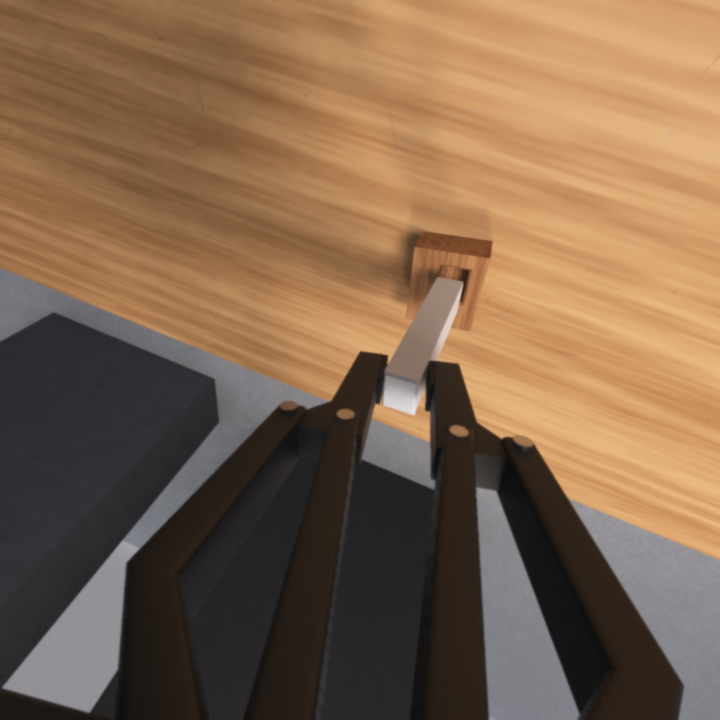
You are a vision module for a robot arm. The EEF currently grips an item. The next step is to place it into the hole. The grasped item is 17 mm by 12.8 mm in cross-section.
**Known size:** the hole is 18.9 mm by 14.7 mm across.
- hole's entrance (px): x=451, y=285
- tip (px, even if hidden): x=448, y=293
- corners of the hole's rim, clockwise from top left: x=440, y=266, x=469, y=271, x=461, y=303, x=434, y=298
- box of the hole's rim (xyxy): [434, 266, 469, 303]
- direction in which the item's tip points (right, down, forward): [0.40, -0.60, 0.70]
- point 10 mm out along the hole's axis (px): x=448, y=294
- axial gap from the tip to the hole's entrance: 9.6 mm
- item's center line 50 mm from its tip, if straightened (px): x=430, y=352
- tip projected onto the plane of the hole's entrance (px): x=450, y=285
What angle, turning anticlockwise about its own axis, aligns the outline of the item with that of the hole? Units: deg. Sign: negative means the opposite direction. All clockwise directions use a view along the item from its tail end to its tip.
-1
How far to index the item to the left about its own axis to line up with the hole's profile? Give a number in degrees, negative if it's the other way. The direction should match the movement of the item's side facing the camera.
-1
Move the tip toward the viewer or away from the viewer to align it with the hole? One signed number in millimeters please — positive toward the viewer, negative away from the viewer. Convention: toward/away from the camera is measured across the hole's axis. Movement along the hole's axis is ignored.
-0.1
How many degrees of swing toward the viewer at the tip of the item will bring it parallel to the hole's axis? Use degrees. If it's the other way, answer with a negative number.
-1
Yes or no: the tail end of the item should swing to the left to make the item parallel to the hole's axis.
no
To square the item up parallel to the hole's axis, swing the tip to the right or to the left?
left
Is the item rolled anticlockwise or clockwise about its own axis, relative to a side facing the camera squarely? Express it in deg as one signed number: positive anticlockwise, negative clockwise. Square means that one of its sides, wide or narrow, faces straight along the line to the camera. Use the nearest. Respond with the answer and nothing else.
13
